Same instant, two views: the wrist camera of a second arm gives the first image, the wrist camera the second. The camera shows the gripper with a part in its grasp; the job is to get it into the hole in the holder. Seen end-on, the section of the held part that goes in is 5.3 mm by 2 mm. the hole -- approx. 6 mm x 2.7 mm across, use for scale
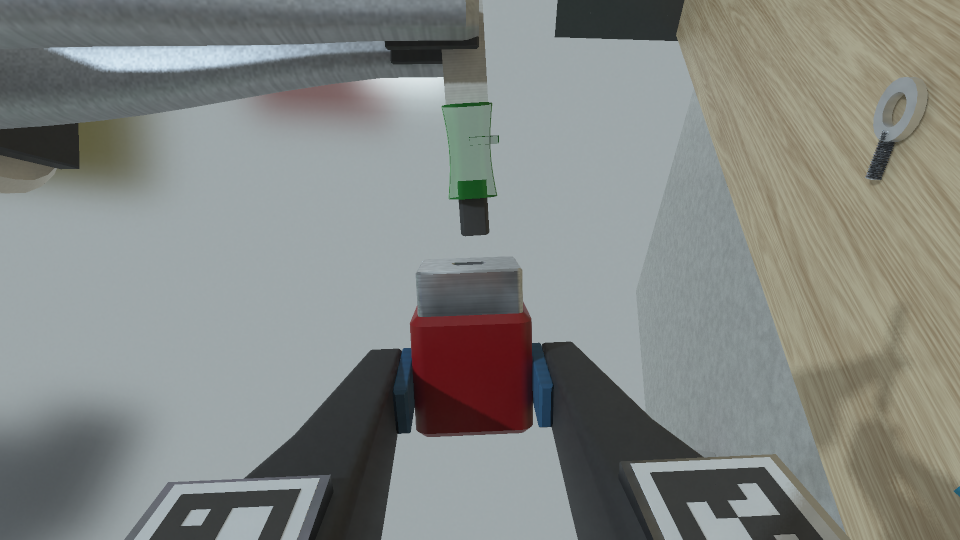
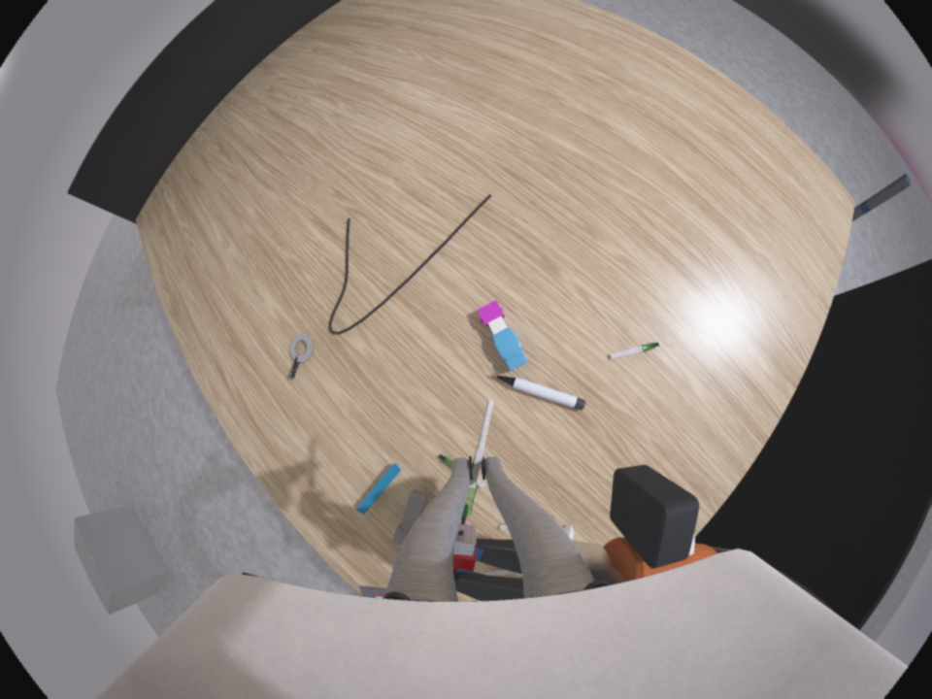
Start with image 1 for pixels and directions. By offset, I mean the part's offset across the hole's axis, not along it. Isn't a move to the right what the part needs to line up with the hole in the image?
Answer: No

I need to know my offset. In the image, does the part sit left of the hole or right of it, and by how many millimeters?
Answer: Right of it, 1.4 mm

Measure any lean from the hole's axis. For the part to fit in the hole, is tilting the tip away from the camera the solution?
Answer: No

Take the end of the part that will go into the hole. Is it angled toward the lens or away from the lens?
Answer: Away from the lens

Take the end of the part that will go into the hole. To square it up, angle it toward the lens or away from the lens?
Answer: Toward the lens

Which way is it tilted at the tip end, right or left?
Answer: right

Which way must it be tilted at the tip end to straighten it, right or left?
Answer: left
